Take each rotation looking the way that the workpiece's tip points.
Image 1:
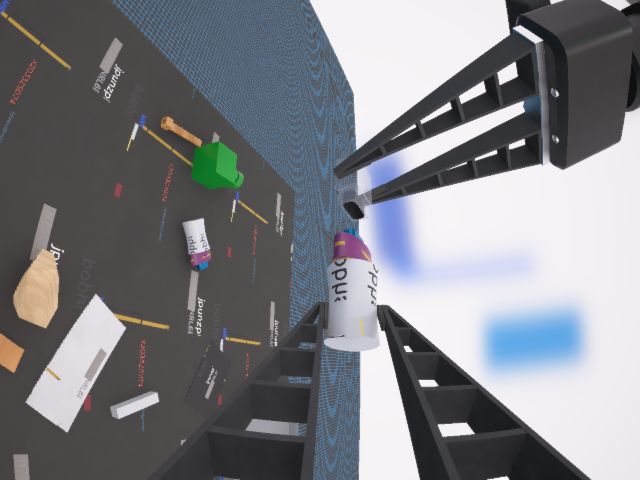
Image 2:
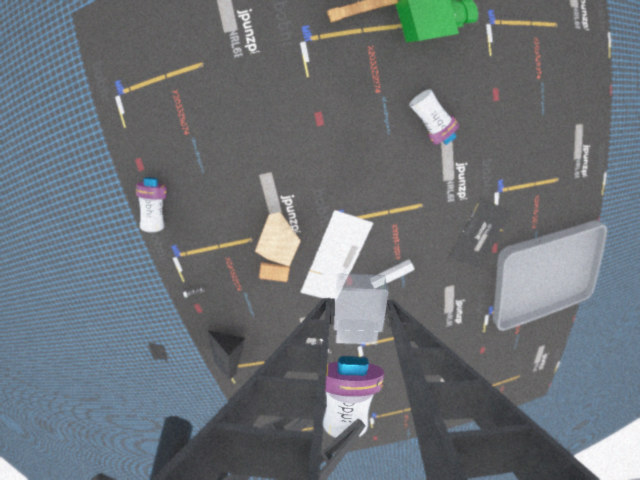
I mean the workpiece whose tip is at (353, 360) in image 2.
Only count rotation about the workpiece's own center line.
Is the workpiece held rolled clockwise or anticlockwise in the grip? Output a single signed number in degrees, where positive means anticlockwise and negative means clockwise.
28
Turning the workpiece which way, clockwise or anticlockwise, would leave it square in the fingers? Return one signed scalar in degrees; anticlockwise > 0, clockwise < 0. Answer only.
-28
